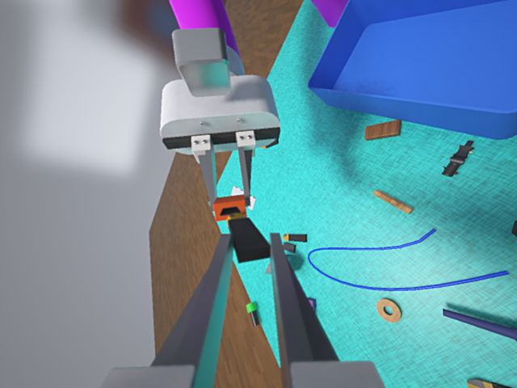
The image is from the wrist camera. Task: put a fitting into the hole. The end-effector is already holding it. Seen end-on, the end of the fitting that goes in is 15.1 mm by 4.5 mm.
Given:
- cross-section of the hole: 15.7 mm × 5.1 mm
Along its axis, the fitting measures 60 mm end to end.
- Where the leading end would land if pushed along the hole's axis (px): (234, 213)
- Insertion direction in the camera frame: [-0.12, -0.17, 0.98]
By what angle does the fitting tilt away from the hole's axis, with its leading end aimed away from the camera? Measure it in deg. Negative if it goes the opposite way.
-1
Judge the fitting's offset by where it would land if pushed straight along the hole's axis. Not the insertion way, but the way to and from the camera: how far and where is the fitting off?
1.7 mm too far from the camera
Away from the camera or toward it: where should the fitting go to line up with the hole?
Toward it
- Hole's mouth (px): (230, 211)
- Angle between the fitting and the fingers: 18°
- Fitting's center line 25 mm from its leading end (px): (240, 226)
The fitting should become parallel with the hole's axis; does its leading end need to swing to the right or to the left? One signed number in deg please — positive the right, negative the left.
+10
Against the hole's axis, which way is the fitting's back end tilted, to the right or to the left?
Right
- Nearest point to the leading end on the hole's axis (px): (230, 211)
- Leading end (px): (234, 214)
